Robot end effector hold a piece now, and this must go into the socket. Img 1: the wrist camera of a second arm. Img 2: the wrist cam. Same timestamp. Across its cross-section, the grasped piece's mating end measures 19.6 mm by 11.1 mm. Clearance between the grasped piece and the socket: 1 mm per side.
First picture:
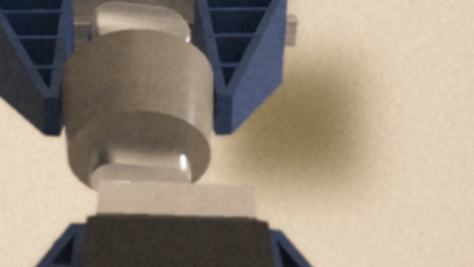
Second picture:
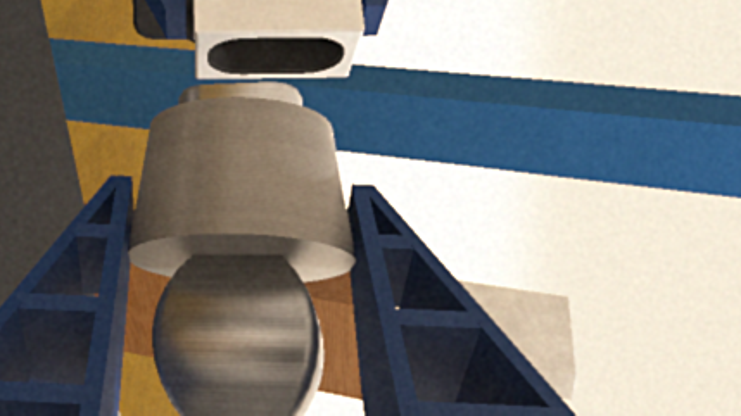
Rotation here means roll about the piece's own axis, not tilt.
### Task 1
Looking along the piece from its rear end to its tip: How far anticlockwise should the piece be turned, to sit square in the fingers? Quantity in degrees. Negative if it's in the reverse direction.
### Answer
-9.6
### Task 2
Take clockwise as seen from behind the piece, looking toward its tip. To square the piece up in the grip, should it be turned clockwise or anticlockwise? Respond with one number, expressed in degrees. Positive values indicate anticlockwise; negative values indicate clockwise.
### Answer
-9.6
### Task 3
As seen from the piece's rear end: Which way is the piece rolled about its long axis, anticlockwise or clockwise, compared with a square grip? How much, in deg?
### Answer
anticlockwise, 9.6°
